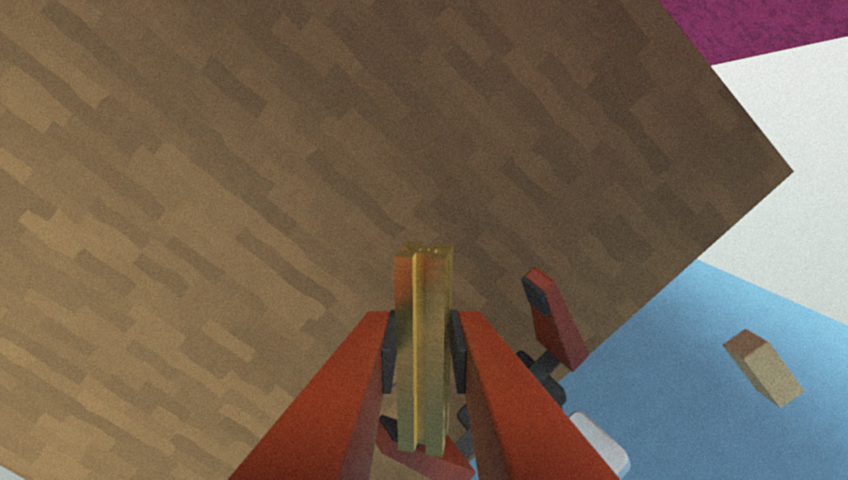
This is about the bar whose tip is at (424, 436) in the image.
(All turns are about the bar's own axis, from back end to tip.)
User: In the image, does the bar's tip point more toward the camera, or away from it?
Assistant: away

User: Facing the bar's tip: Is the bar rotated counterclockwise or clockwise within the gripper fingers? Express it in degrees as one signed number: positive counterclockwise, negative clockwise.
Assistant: 12

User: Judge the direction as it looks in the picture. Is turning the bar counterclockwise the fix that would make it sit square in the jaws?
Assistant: yes

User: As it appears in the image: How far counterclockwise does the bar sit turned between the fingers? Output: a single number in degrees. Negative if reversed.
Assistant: -12

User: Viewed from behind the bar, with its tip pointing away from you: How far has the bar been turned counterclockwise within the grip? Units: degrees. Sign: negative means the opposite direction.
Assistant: -12
